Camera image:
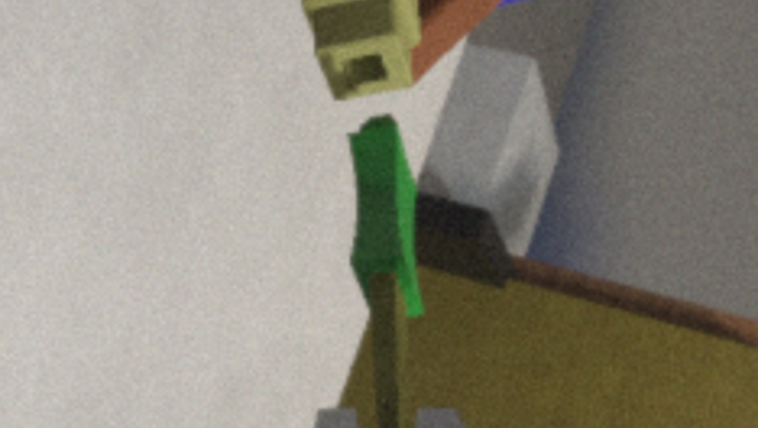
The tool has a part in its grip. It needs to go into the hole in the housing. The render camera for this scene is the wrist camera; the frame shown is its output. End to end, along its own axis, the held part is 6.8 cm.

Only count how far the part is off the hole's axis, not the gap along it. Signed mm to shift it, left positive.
2 mm
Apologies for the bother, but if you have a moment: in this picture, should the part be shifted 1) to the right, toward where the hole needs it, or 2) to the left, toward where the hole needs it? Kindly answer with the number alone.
2
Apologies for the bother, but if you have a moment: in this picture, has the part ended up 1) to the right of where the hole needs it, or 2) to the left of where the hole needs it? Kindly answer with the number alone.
1
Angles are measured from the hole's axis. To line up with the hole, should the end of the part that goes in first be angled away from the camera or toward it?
toward
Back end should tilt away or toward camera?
away
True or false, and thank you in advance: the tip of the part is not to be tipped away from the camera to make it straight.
True
